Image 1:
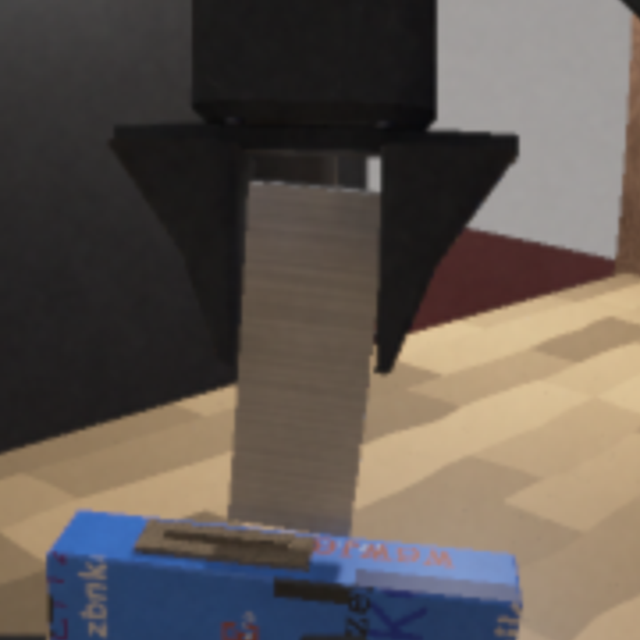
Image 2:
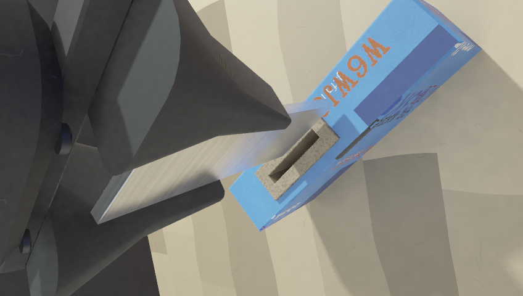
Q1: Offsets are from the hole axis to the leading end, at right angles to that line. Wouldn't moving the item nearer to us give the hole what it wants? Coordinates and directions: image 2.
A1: No
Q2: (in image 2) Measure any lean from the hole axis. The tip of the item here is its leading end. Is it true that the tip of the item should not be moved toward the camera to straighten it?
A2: No
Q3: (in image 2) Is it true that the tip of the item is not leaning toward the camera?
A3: Yes
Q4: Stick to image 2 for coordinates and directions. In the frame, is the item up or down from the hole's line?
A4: It's up from the line in the frame.
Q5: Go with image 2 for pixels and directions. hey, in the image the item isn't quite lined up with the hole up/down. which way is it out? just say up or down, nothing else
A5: up
